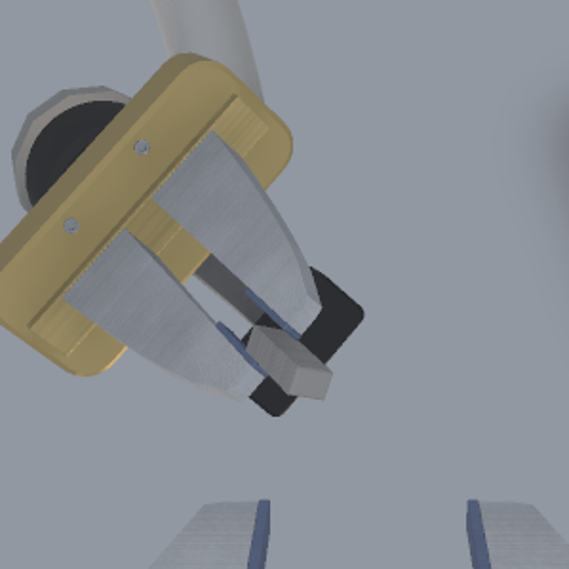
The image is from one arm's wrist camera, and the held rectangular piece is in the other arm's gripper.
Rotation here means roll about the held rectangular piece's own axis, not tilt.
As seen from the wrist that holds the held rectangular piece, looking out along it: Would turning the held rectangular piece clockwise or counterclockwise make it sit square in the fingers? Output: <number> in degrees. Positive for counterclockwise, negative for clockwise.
25
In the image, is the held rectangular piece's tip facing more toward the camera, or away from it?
toward
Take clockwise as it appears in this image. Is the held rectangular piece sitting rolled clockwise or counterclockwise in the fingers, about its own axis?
counterclockwise
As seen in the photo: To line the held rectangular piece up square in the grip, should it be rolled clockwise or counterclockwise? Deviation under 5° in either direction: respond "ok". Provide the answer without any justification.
clockwise
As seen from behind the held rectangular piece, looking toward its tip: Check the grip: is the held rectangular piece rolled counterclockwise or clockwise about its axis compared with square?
clockwise
